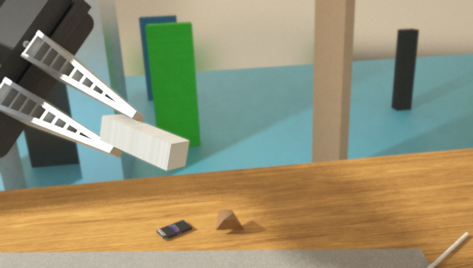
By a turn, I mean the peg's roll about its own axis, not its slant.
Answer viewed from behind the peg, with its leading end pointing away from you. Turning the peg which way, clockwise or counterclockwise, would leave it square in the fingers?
Counterclockwise

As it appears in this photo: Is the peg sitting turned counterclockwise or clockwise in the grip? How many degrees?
Counterclockwise, 29°

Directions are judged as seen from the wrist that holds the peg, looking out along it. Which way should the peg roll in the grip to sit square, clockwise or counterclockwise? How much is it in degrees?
Counterclockwise, 29°
